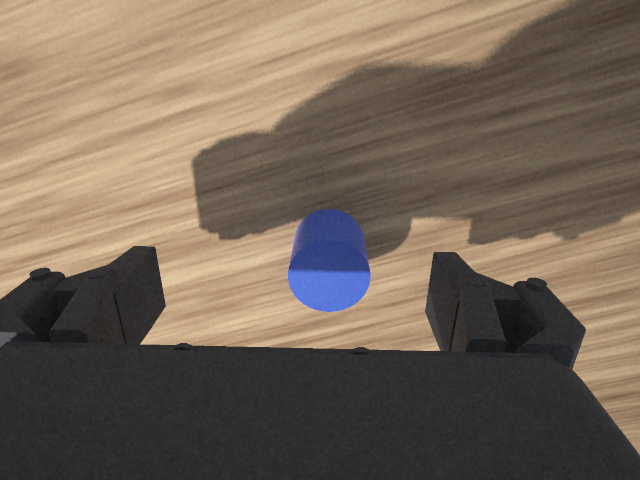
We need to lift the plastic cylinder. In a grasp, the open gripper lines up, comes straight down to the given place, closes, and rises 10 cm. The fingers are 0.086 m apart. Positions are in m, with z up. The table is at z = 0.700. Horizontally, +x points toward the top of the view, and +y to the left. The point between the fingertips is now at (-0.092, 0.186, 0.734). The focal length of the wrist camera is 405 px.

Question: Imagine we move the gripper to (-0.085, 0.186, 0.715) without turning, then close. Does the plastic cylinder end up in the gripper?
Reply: Yes.

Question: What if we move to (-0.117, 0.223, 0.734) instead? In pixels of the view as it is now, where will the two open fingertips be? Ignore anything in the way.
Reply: (66, 338) and (312, 344)

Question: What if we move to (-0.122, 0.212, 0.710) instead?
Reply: (132, 313) and (343, 317)
